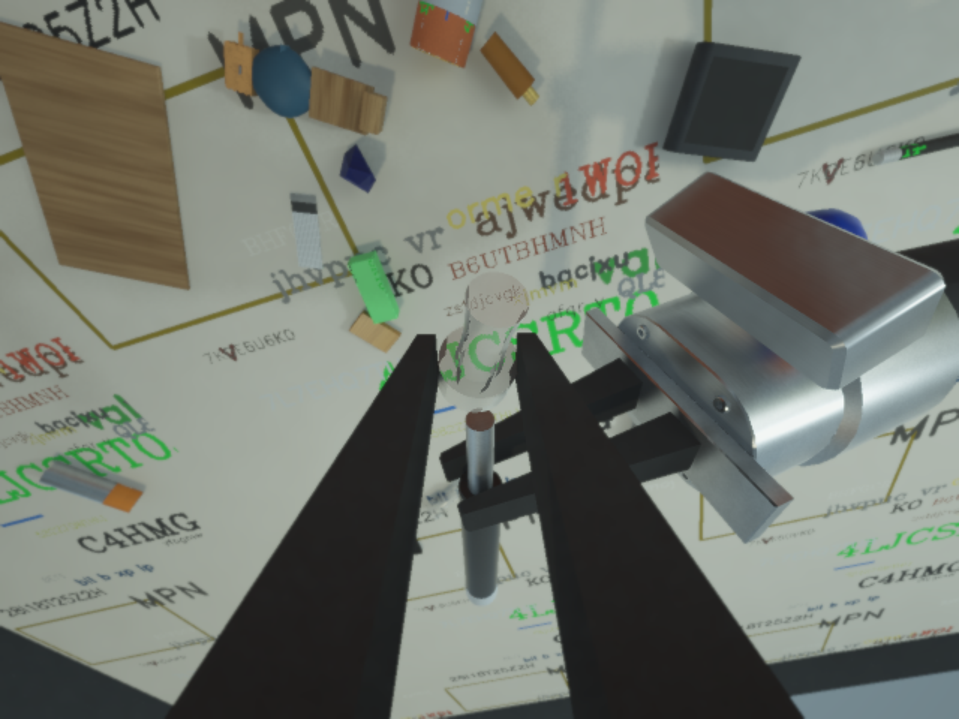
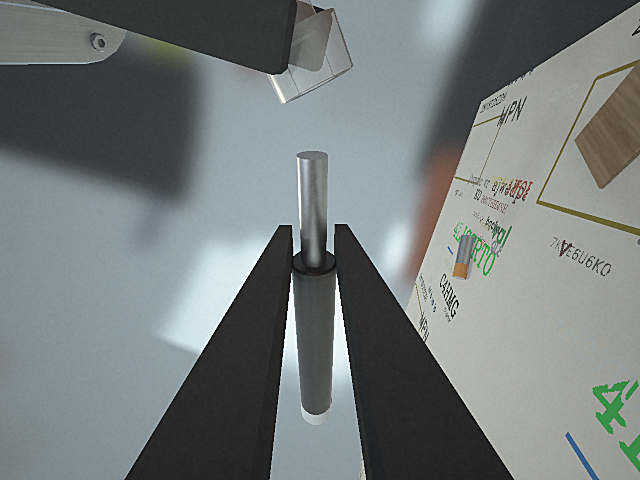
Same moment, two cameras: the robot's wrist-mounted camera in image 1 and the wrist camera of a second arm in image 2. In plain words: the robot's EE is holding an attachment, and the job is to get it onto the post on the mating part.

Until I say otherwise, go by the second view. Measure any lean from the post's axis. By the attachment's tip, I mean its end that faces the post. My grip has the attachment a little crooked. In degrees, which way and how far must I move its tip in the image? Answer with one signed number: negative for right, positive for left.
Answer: 24.6°

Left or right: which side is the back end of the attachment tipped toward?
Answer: Left

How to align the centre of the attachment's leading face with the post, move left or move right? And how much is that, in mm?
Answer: left, 1.2 mm

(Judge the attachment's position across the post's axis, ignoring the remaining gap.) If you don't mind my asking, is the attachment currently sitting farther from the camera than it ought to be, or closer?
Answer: farther

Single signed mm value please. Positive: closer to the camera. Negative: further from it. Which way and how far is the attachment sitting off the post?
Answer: -1.1
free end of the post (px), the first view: (480, 419)
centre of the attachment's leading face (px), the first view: (473, 377)
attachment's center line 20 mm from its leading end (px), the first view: (485, 339)
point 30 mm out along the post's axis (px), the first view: (479, 327)
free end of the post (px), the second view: (312, 155)
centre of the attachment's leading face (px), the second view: (316, 86)
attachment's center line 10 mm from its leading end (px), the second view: (295, 34)
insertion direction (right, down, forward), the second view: [0.00, 0.84, 0.54]
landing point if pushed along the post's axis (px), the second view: (317, 153)
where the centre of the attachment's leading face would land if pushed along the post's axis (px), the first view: (474, 417)
